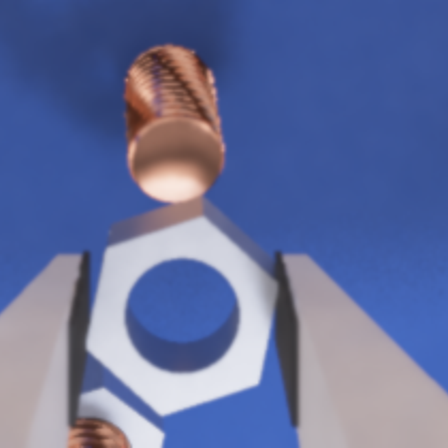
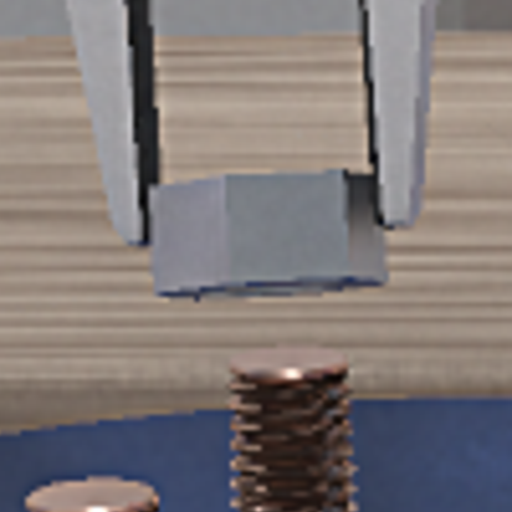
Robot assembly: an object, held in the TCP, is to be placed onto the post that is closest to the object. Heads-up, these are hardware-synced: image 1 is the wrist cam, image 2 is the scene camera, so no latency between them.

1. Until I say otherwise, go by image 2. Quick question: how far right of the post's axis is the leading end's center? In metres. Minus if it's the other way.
-0.0012
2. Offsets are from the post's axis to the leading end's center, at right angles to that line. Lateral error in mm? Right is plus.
-1.2 mm
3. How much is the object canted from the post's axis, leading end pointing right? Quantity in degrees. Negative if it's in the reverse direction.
1
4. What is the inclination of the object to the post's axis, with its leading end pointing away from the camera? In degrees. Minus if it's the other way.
-16
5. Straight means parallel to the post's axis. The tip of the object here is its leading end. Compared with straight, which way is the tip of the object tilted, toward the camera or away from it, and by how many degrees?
Toward the camera, 16°
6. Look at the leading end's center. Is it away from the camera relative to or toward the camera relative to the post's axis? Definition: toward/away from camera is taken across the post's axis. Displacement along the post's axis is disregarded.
Toward
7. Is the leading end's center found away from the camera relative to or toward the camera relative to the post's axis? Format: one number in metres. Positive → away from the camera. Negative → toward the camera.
-0.0113
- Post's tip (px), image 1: x=176, y=160
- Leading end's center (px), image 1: x=181, y=286
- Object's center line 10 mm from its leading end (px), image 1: x=182, y=315
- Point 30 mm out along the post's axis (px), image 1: x=192, y=305
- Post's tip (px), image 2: x=287, y=358
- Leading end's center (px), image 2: x=271, y=291
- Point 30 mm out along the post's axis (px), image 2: x=273, y=47
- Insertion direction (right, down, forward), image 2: [0.05, 0.98, 0.22]
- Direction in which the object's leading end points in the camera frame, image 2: [0.06, 1.00, -0.06]
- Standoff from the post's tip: 0.0091 m
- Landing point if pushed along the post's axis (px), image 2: x=276, y=386
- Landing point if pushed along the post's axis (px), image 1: x=177, y=244
